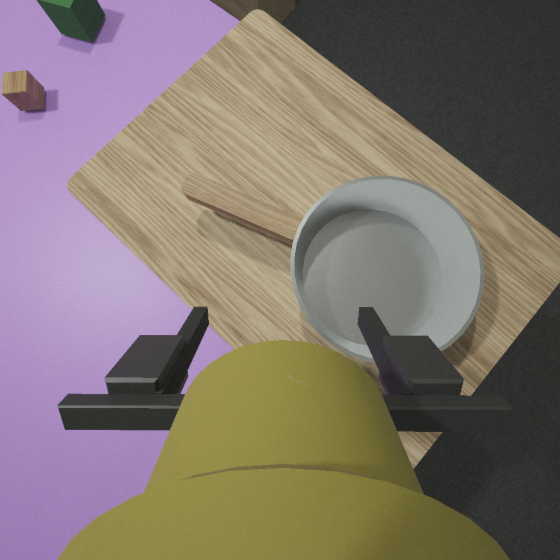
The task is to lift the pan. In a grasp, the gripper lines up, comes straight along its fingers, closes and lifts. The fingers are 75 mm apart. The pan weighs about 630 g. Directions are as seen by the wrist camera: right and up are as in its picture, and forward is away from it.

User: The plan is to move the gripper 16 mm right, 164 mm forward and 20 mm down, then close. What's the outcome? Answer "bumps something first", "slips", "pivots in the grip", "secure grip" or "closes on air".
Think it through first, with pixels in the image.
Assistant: Open fingertips: (260, 317) and (334, 317)
Their height above the table: -8 mm
Way in: a finger hits the pan at (354, 355).
Answer: bumps something first

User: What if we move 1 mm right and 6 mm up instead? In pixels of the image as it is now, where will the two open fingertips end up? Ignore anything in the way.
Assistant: (210, 304) and (360, 304)

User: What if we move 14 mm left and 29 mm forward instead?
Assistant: (195, 309) and (321, 310)

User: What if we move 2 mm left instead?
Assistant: (204, 315) and (354, 315)

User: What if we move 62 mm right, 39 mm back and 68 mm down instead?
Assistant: (349, 505) and (549, 506)

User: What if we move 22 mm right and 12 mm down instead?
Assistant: (252, 339) and (402, 340)

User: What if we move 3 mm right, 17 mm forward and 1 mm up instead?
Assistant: (219, 310) and (355, 310)

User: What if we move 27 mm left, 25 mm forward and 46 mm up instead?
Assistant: (172, 231) and (301, 230)

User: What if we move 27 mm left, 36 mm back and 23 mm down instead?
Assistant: (118, 385) and (311, 386)
